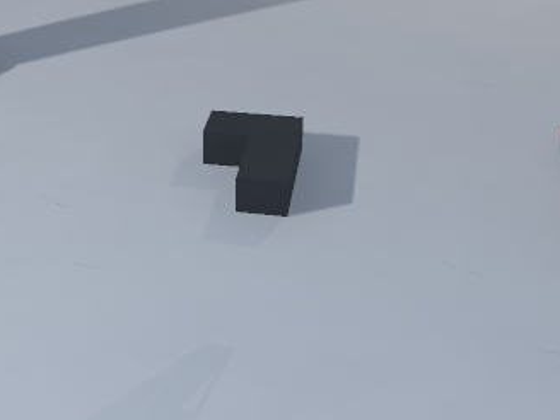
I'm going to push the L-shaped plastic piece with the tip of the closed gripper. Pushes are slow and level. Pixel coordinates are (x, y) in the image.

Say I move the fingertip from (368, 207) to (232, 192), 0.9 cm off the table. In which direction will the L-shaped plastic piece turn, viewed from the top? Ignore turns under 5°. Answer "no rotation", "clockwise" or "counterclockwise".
clockwise
